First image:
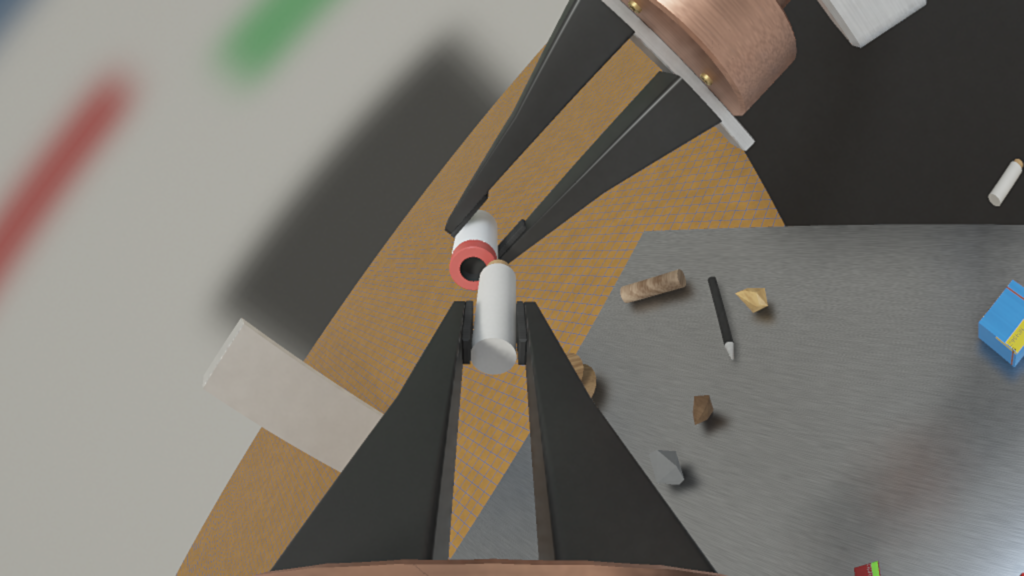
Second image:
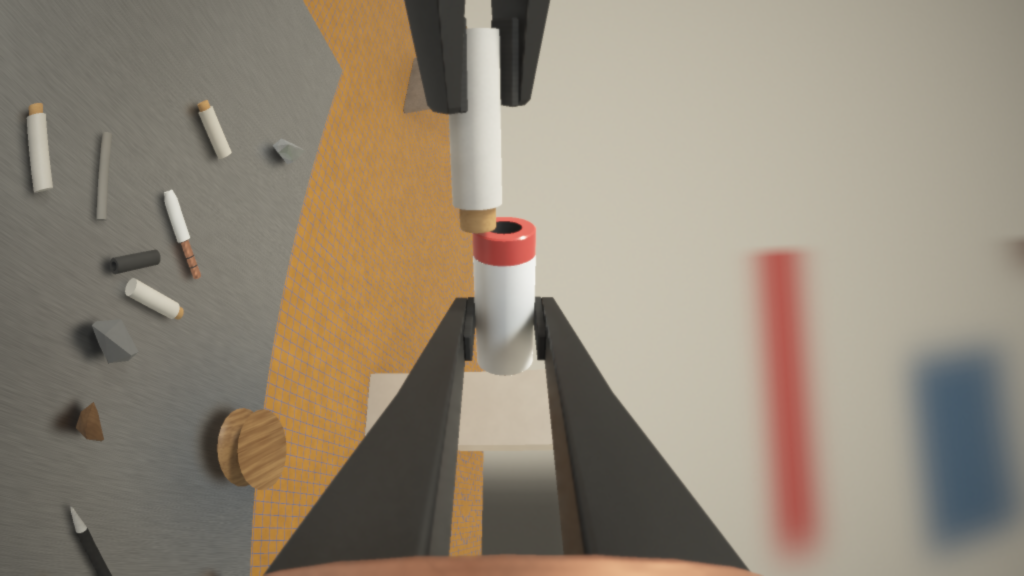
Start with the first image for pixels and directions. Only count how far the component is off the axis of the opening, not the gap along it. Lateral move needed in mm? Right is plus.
-8.6 mm
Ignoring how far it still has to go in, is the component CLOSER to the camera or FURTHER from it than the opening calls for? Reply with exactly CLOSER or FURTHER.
CLOSER
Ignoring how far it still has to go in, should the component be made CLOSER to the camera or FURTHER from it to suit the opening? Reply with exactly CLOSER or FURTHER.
FURTHER
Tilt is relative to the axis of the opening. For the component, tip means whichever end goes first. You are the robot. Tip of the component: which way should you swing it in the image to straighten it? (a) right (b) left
b
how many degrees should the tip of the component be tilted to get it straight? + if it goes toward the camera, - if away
-3.4°
